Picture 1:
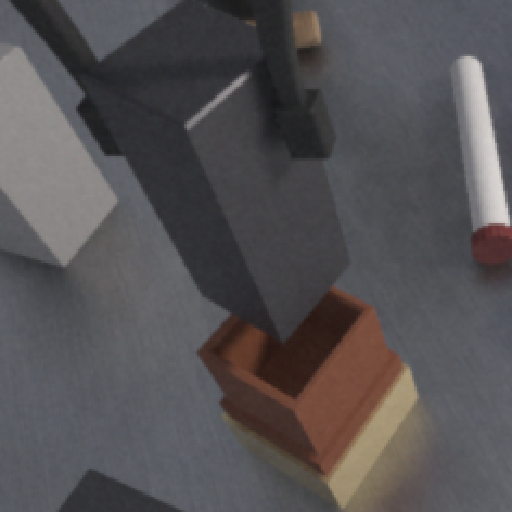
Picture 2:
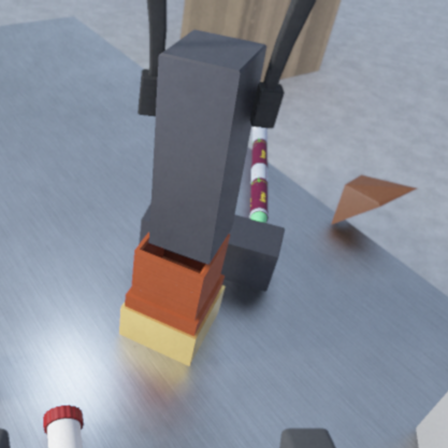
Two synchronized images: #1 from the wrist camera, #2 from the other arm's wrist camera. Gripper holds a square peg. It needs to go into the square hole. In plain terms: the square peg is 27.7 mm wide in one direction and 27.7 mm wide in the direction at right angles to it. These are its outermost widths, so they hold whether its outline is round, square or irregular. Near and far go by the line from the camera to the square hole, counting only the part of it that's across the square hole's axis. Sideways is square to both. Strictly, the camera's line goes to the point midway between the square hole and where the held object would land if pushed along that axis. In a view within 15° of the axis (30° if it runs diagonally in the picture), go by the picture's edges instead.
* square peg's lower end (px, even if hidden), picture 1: (278, 280)
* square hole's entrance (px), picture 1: (286, 329)
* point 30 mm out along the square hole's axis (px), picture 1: (256, 266)
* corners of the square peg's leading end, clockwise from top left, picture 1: (273, 226), (347, 265), (283, 342), (206, 296)
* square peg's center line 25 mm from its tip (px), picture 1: (255, 226)
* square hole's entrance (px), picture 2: (183, 242)
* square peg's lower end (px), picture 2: (191, 236)
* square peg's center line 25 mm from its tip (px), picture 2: (197, 188)
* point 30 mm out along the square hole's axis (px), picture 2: (192, 188)
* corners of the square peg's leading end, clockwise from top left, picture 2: (176, 211), (230, 229), (207, 264), (151, 243)
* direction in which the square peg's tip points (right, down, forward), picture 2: [-0.04, 0.74, 0.67]
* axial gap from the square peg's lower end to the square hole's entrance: 10.9 mm
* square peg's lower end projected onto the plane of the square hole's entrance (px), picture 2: (188, 254)
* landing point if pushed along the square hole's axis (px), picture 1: (288, 302)
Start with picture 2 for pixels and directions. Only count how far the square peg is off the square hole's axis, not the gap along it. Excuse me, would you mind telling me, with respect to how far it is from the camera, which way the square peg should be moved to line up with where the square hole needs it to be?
Farther from the camera
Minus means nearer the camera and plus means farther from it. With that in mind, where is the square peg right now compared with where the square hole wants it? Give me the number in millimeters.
-7.9 mm
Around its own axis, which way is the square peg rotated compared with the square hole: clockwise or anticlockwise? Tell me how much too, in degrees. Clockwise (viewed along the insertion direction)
0.5 deg clockwise
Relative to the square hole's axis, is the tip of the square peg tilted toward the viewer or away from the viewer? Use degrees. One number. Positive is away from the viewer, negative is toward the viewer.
-0.7
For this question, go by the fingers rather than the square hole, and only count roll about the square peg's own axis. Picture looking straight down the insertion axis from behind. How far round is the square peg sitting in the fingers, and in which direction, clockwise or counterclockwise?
25.7° clockwise
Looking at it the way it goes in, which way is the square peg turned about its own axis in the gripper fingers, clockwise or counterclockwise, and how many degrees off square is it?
25.7° clockwise
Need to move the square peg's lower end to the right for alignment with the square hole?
no
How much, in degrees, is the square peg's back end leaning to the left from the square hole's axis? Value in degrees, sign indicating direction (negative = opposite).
2.5
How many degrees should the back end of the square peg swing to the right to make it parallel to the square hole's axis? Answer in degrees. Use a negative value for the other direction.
2.5
